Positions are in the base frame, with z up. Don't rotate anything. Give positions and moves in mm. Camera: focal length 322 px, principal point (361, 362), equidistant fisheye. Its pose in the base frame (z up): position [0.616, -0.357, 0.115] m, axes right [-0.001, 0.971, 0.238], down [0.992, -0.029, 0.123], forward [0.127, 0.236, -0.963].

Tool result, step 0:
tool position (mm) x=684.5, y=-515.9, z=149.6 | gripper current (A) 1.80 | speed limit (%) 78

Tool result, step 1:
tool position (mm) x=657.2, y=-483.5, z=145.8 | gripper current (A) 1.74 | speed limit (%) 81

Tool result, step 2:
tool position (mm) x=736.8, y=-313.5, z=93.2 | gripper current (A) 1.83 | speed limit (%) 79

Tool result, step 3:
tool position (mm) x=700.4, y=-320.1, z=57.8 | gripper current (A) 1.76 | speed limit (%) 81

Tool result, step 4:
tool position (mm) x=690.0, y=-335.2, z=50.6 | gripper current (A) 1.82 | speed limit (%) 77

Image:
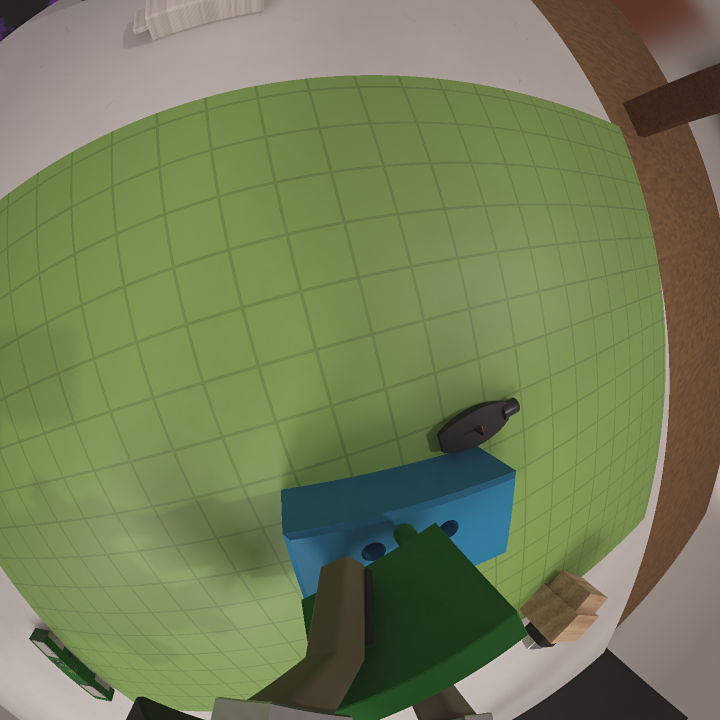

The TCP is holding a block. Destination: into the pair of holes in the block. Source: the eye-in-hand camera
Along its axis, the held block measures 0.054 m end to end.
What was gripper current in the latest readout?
1.82 A
